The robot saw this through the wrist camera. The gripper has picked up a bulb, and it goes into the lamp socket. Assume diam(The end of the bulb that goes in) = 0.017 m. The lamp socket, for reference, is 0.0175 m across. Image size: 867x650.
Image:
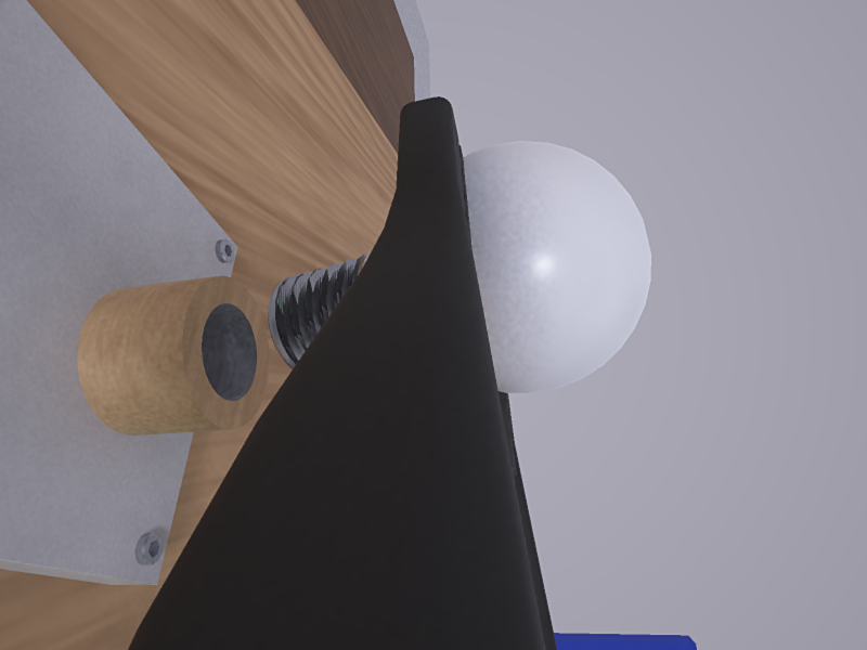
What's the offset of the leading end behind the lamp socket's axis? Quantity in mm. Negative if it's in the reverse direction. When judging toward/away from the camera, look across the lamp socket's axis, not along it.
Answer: -5

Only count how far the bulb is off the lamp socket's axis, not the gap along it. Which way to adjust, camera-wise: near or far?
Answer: Far.

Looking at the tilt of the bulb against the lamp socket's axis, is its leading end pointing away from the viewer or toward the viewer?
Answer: away

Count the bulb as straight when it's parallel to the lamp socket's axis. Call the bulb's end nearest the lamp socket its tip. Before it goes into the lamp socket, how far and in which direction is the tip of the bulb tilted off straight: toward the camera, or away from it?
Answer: 9° away from the camera

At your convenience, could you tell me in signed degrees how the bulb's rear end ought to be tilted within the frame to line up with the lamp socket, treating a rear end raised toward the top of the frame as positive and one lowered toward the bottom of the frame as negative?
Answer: -7°

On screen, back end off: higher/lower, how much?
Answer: Higher, 7°

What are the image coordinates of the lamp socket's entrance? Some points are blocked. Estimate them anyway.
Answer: (231, 351)

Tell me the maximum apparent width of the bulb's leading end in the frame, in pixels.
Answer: 94

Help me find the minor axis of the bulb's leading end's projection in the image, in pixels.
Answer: 53

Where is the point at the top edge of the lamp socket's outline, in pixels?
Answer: (226, 303)

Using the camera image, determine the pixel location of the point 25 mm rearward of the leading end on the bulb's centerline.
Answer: (437, 291)

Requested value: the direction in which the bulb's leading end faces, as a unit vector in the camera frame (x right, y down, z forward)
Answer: [-0.91, 0.22, 0.35]

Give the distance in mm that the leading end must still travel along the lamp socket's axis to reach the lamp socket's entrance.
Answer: 16 mm

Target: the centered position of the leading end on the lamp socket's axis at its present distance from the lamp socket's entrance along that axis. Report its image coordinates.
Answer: (313, 344)

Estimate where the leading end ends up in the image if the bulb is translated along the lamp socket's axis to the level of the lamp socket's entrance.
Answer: (213, 336)
